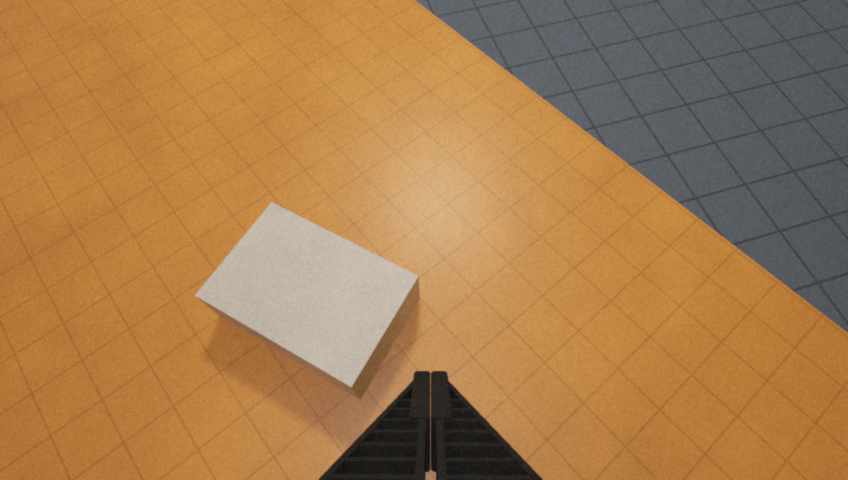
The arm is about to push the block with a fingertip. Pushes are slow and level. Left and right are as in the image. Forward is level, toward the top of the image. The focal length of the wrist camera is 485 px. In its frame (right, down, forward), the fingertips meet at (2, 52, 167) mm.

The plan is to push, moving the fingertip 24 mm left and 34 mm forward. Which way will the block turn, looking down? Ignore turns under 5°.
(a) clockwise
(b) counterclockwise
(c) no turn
b
